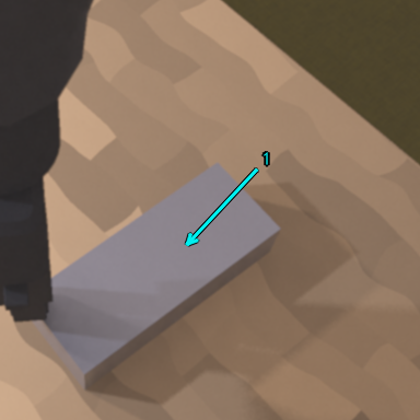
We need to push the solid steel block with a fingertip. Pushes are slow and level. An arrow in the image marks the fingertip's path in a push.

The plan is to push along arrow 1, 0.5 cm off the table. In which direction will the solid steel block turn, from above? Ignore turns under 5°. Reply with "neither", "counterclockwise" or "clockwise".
neither
